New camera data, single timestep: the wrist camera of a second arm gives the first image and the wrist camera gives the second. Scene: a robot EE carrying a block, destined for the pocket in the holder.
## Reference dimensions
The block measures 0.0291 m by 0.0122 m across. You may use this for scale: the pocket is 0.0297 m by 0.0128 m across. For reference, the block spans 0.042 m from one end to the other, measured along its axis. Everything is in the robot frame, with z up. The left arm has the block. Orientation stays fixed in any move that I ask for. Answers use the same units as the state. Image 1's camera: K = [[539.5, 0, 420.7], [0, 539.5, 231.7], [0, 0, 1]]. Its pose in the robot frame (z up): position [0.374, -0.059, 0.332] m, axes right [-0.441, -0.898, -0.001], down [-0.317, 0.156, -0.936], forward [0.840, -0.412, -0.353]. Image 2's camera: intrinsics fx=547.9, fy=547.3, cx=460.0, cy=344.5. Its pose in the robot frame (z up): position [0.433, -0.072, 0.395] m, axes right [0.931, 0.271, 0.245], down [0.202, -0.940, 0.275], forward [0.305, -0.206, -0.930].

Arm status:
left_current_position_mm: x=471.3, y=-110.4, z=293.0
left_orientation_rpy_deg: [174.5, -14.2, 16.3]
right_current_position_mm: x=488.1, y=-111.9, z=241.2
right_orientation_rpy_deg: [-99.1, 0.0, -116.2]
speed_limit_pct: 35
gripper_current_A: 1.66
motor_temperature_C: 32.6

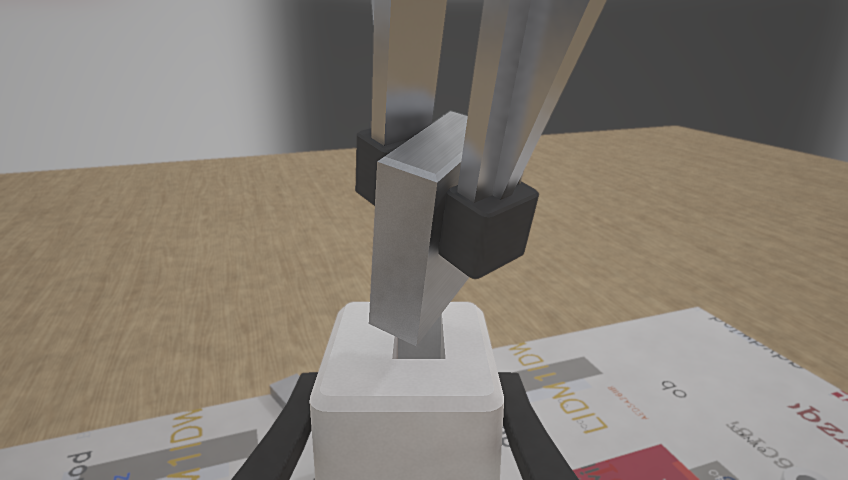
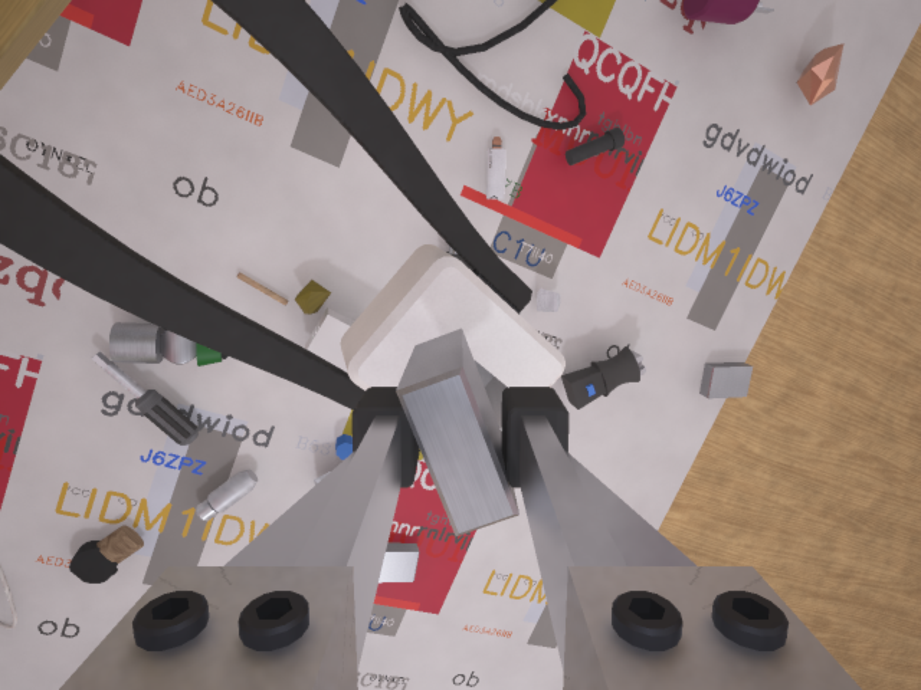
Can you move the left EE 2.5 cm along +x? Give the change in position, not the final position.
x=25.0, y=0.0, z=0.0
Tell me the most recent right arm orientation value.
[-99.1, 0.0, -116.2]
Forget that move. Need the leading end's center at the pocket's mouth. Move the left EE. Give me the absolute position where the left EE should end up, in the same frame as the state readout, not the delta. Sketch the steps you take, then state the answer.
Now at x=471.3, y=-110.4, z=293.0
Move by x=9.2, y=-3.4, z=-13.9
x: 471.3 + 9.2 = 480.5
y: -110.4 - 3.4 = -113.8
z: 293.0 - 13.9 = 279.1
=> x=480.5, y=-113.8, z=279.1
